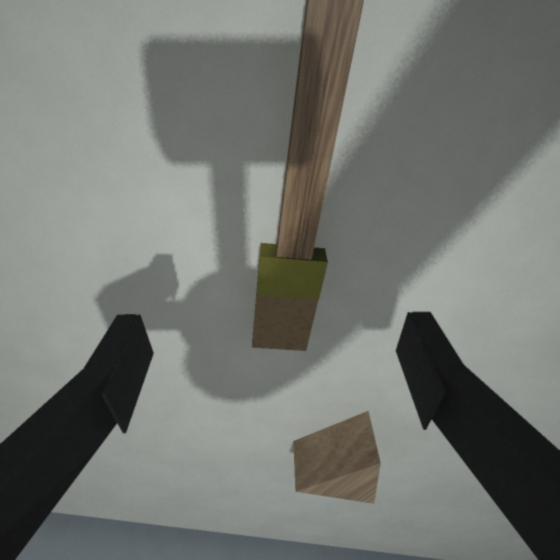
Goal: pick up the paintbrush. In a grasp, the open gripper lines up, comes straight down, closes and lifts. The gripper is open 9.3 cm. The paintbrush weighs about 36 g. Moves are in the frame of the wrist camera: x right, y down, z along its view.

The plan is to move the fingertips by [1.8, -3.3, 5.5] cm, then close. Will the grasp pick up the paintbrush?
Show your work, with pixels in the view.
Open fingertips: [221, 255] and [398, 254]
Their height above the table: 0.7 cm
Way in: clear.
The fingers overlap it by 0.6 cm from their tips.
Width at the pads: 3.5 cm
Once gripped, the pads press on it head-on.
Weight: about 36 g
Center of mass: [295, 242], 0.8 cm horizontally from the middle of where it's gripped
The pads can hold that.
Answer: Yes.

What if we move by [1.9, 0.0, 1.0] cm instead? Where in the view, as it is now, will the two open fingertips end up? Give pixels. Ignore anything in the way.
[206, 330] and [440, 328]

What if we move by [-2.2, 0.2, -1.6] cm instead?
[59, 347] and [349, 345]

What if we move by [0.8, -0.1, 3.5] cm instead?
[193, 319] and [392, 317]

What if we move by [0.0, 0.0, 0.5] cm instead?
[153, 332] and [395, 329]

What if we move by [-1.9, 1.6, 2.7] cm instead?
[127, 361] and [336, 359]

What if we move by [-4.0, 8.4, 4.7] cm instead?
[103, 487] and [288, 485]
